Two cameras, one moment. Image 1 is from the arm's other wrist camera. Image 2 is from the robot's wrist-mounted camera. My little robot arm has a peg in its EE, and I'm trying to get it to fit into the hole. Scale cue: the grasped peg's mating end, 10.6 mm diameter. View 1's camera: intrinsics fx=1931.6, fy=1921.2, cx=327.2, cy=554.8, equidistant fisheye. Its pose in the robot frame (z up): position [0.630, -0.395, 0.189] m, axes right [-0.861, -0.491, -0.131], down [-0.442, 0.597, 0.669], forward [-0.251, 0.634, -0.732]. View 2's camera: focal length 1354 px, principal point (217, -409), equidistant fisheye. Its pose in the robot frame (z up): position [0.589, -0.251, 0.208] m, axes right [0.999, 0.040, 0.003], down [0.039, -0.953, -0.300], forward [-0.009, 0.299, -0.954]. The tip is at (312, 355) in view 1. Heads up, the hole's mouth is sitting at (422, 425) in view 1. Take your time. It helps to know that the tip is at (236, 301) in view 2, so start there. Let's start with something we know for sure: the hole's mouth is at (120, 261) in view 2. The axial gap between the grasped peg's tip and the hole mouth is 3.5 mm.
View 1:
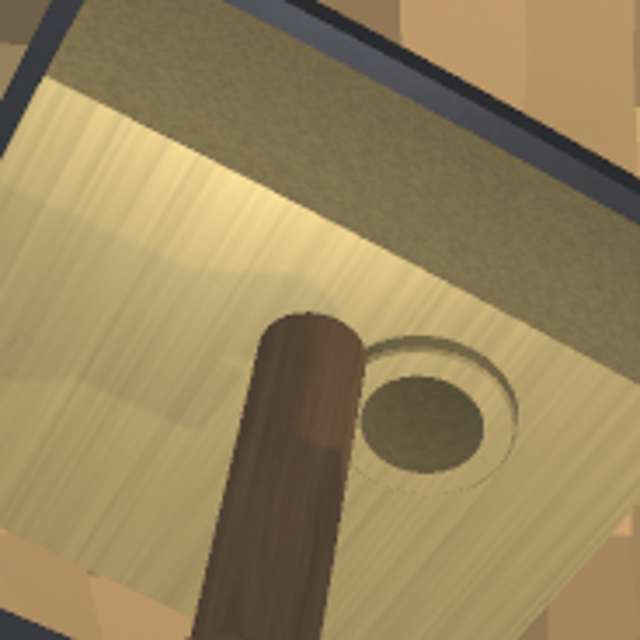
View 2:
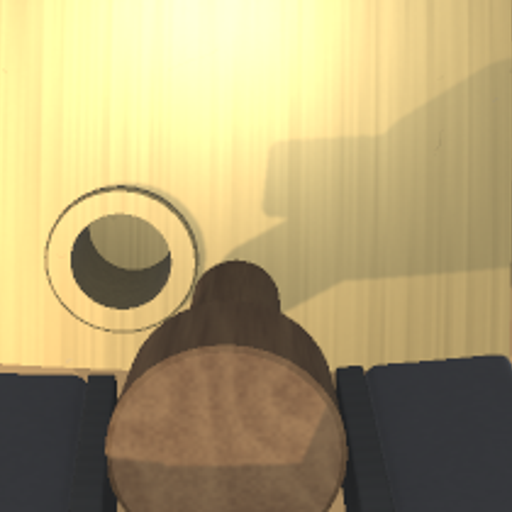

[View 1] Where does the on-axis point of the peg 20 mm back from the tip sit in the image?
(284, 493)

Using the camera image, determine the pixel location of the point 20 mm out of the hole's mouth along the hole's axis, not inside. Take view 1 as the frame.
(401, 557)

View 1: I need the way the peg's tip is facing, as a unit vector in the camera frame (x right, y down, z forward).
[0.12, -0.70, 0.71]

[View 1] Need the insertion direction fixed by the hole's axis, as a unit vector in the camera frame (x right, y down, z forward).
[0.13, -0.67, 0.73]

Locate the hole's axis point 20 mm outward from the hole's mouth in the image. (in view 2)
(108, 294)

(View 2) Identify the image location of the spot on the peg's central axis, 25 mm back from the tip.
(233, 345)

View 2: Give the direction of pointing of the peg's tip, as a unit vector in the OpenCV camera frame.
[0.02, 0.32, 0.95]

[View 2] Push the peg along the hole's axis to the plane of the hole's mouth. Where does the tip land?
(235, 295)

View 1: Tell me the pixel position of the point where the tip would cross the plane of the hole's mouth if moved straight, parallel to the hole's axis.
(316, 334)

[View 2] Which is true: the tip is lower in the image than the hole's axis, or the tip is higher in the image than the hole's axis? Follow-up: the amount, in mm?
4.3 mm lower

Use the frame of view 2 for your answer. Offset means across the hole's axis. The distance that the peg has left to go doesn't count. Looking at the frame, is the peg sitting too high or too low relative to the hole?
Too low

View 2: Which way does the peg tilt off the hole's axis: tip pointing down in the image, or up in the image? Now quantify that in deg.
1° down

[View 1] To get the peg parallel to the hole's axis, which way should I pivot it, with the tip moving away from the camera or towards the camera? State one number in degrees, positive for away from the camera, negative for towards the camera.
2

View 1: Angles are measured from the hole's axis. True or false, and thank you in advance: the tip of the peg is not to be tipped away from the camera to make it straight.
False

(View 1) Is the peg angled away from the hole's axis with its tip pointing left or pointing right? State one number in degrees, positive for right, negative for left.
-1
